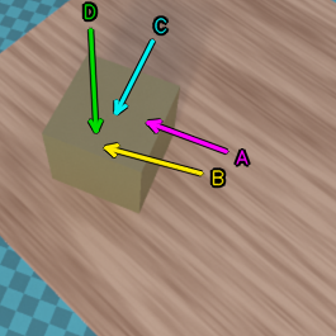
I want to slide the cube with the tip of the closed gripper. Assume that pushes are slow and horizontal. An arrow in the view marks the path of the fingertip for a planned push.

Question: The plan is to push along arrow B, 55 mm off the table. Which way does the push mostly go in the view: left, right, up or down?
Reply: left

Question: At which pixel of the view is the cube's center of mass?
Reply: (113, 134)

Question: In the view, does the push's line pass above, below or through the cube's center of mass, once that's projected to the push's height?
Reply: Below it

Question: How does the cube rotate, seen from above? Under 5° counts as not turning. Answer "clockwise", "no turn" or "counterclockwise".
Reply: clockwise
